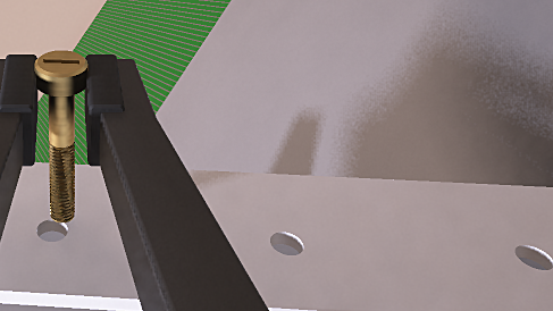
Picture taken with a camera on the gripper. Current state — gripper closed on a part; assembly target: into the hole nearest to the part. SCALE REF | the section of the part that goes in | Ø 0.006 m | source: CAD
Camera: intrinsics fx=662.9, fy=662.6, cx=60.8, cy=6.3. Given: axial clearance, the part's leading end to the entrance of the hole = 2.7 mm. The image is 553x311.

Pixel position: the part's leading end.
(62, 215)

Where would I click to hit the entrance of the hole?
(52, 230)

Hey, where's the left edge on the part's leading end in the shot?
(50, 215)

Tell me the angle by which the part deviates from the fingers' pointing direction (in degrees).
90 deg

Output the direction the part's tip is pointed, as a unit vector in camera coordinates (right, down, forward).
[0.01, 0.91, 0.41]

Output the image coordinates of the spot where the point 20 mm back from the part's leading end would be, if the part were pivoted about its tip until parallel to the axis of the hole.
(62, 146)

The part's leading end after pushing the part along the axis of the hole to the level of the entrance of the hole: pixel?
(62, 223)

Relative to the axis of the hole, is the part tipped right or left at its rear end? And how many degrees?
0 deg

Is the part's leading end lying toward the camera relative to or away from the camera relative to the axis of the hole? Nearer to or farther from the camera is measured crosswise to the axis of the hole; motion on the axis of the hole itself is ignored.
Away

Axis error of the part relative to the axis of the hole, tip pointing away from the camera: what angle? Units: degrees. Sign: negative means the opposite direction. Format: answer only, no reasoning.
0

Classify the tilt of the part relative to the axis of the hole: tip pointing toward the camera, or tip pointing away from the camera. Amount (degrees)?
0 deg
